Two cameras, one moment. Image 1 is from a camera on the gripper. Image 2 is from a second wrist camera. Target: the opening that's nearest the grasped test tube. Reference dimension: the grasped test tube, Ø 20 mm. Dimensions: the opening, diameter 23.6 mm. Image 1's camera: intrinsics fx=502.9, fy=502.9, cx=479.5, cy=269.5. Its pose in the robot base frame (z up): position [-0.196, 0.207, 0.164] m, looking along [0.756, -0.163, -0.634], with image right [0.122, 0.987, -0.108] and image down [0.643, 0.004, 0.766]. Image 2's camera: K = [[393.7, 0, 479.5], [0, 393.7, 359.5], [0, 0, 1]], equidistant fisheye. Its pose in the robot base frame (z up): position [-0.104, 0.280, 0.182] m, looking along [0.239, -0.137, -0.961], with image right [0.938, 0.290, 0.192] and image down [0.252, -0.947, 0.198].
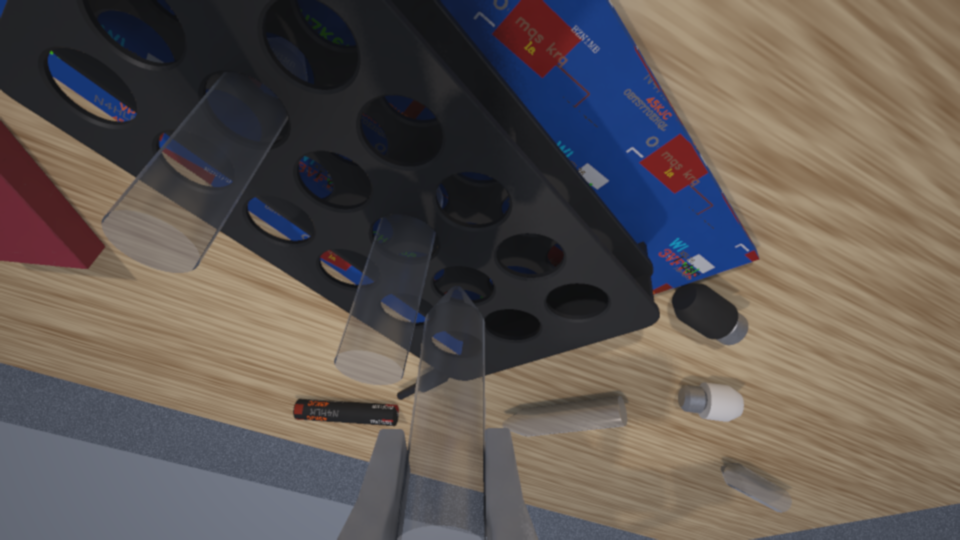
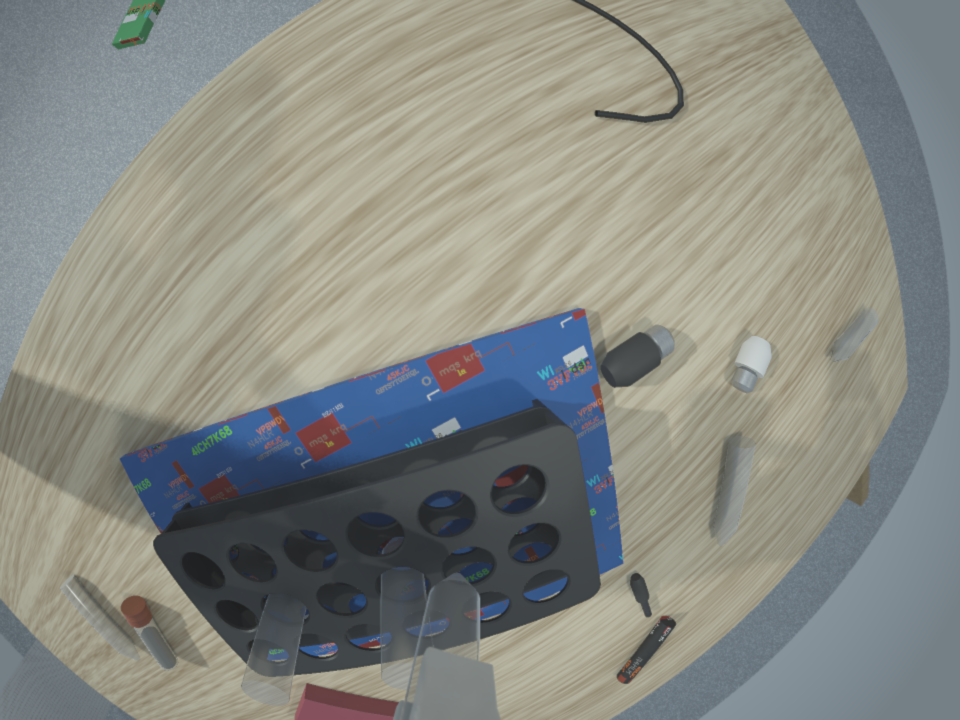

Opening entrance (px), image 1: (463, 287)
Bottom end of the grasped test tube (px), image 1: (456, 291)
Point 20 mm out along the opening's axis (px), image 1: (455, 331)
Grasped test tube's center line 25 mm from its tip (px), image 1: (453, 338)
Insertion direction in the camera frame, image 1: [0.11, -0.77, 0.63]
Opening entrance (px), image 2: (469, 568)
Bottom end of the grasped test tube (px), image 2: (456, 577)
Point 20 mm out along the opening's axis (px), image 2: (477, 598)
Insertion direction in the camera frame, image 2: [-0.19, -0.20, 0.96]
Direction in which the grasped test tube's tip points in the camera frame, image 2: [0.01, 0.00, 1.00]
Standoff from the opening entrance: 7.0 mm
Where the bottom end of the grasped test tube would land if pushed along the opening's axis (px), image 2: (454, 567)
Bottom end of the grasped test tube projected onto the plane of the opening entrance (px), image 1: (459, 276)

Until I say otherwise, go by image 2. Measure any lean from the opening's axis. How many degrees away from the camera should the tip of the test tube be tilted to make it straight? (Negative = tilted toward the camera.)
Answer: -13.4°

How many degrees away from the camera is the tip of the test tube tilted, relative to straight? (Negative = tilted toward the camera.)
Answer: 13.4°

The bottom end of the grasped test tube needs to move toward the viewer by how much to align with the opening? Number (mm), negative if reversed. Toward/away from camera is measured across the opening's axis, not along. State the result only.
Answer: -2.4

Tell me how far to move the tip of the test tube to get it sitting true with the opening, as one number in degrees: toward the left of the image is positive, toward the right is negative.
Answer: 9.3°

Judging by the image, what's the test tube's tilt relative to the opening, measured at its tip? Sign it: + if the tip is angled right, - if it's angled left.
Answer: 9.3°

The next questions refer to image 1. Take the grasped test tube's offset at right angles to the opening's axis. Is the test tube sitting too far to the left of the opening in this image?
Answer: Yes

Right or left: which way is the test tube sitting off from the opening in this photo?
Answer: left
